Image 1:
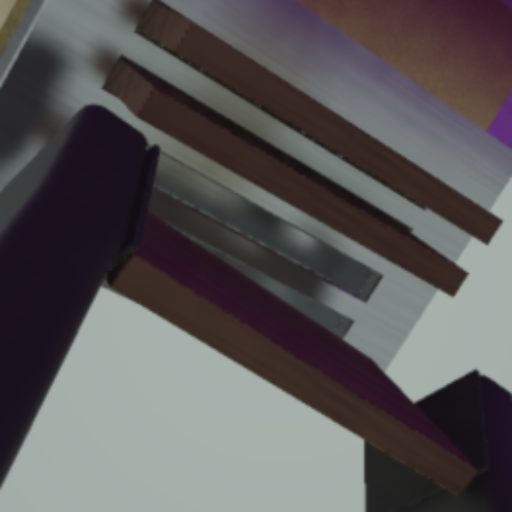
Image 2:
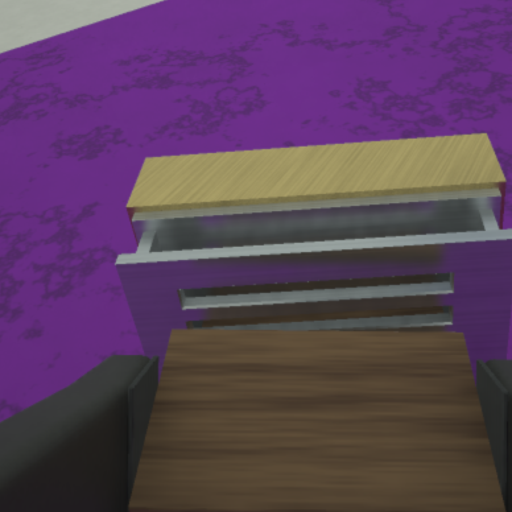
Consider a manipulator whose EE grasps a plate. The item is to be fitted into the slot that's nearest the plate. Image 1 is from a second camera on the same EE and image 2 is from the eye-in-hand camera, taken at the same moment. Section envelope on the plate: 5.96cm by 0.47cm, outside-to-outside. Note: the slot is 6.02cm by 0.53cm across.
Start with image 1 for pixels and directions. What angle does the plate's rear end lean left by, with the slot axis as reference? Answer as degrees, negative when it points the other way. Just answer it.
0.0
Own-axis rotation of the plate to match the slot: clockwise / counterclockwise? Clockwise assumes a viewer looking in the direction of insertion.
Counterclockwise
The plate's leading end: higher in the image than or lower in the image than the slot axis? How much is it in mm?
Higher, 1 mm
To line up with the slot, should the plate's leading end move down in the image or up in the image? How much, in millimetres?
Down, 1 mm
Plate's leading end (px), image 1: [231, 283]
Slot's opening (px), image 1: [209, 264]
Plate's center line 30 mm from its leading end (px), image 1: [294, 363]
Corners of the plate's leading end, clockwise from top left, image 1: [83, 168], [370, 357], [354, 379], [65, 194]
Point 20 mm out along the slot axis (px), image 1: [243, 309]
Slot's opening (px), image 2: [315, 291]
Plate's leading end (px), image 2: [317, 337]
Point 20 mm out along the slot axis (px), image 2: [314, 363]
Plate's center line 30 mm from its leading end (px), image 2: [317, 474]
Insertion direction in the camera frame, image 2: [0.01, -0.54, 0.84]
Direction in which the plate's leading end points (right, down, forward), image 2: [0.01, -0.54, 0.84]
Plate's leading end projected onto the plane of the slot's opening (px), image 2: [317, 295]
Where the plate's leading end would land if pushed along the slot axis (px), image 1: [211, 257]
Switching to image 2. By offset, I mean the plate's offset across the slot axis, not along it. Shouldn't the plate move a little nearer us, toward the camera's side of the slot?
Yes
